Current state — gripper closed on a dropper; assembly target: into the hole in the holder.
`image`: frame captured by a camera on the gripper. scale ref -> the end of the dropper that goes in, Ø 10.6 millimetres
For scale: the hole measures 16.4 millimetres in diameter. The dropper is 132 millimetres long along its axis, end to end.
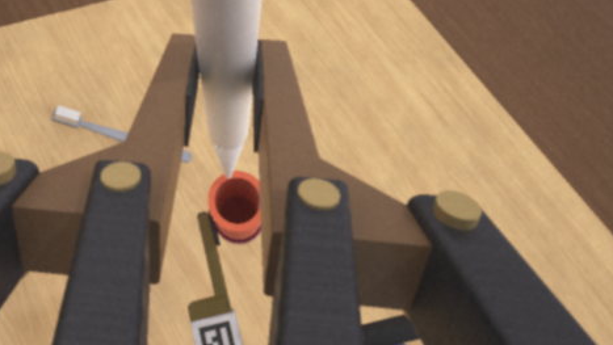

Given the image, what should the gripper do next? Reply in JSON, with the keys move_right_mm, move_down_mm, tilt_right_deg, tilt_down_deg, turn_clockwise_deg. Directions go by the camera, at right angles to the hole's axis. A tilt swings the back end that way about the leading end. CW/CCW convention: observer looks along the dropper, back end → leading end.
{"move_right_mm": 2.9, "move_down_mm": 8.5, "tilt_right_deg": -1, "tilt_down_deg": 3, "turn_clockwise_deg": 0}
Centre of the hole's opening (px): [237, 200]
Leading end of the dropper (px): [228, 175]
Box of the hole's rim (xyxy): [214, 177, 259, 224]
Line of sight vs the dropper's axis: 13°
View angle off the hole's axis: 7°
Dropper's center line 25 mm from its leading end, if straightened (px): [226, 162]
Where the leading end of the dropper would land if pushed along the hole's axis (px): [228, 176]
